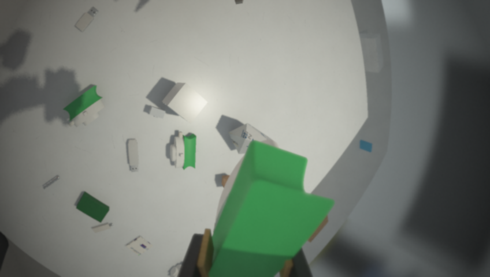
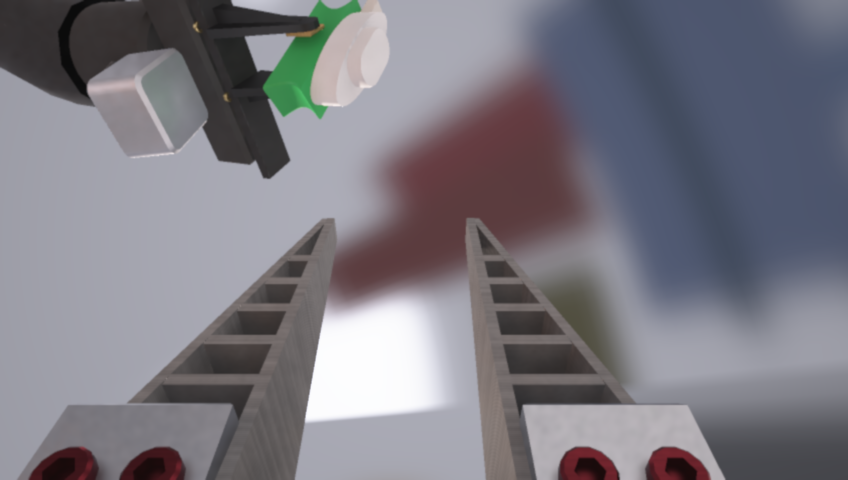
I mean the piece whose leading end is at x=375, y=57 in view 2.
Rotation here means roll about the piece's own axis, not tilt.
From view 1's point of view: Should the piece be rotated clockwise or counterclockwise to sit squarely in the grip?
counterclockwise
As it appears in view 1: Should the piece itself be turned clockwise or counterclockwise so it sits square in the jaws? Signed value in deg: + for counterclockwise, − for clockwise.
20
